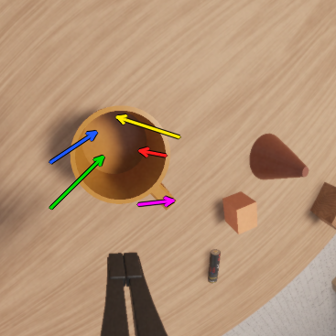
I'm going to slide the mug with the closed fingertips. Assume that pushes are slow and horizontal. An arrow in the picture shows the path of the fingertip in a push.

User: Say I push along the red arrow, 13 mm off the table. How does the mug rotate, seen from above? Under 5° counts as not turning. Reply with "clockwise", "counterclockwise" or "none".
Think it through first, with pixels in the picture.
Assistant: The push goes from (165, 155) to (140, 150).
In the picture, it goes mostly left.
The center of mass is at (121, 151).
The push's line passes through the center of mass.
Pushing left, through the center of mass, slides it with almost no turn.
Answer: none
